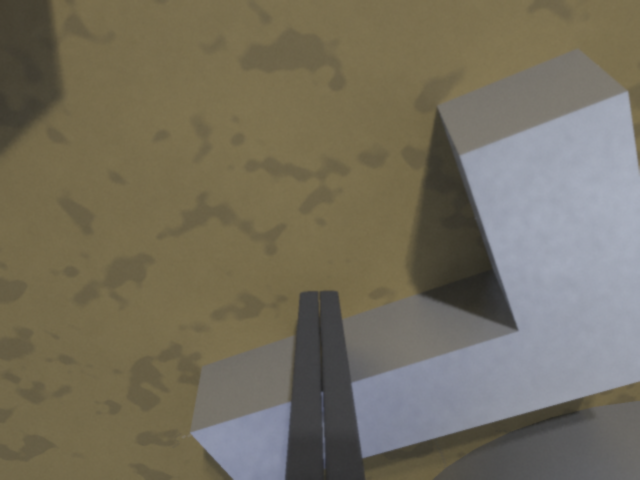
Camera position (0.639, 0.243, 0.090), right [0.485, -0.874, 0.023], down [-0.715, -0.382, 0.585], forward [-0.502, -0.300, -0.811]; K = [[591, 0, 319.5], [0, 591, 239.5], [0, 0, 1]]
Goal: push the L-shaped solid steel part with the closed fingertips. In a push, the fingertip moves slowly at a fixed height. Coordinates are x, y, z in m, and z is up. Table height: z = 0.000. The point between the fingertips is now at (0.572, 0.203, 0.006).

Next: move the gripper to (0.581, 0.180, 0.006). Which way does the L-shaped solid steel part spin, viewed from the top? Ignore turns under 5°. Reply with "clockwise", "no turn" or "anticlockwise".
anticlockwise

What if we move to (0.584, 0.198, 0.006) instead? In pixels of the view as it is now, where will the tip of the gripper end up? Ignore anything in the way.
(375, 278)

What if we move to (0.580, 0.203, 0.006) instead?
(342, 282)
